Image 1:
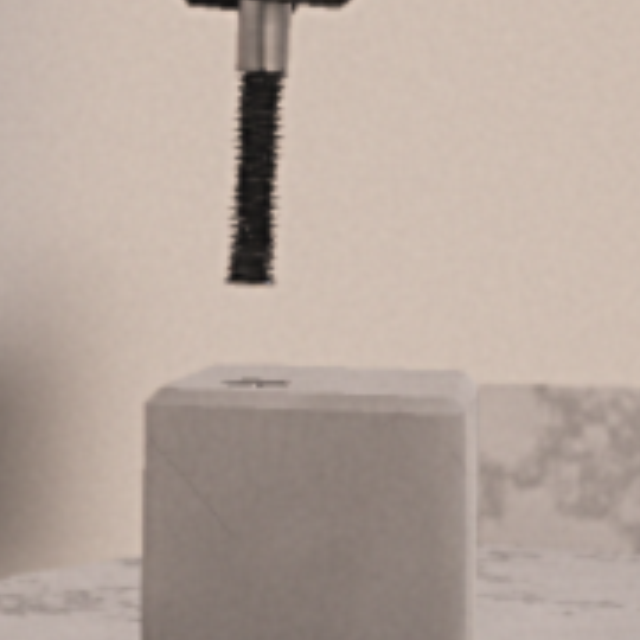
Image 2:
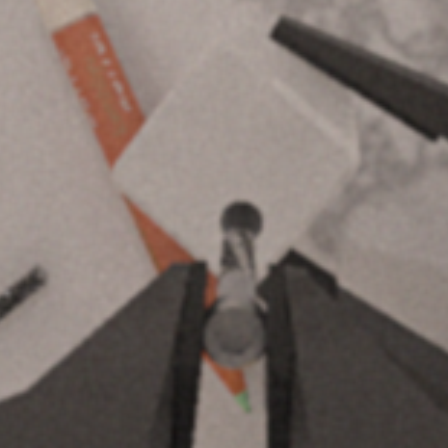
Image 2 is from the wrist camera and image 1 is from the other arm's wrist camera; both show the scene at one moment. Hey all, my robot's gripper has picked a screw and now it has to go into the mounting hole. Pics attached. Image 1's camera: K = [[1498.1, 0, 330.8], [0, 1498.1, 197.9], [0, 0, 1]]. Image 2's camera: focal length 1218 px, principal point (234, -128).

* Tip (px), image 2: (238, 245)
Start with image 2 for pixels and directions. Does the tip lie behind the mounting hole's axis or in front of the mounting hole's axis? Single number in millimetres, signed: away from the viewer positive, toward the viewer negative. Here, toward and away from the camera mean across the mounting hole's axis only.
0.8
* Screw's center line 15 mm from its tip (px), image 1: (259, 120)
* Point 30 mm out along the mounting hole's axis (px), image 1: (261, 57)
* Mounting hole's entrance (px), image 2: (241, 222)
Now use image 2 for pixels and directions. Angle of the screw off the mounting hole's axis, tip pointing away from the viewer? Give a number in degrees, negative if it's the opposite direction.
1
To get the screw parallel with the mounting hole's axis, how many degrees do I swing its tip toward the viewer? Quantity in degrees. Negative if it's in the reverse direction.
1
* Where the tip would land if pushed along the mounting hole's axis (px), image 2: (242, 227)
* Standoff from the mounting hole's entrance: 9.0 mm
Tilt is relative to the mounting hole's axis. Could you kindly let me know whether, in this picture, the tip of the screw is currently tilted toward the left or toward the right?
The tip is tilted toward the left.
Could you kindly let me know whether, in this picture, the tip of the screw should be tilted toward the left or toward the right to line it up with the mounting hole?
The tip should be tilted toward the right.
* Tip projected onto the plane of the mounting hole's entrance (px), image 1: (248, 383)
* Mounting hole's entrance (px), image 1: (255, 382)
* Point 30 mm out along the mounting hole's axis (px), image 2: (225, 287)
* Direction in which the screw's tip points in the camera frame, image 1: [-0.05, 1.00, 0.02]
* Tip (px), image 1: (250, 284)
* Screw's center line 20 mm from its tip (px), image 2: (236, 290)
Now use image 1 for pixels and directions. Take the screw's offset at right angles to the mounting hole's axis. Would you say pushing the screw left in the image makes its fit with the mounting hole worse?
Yes
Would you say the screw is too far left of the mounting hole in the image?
Yes
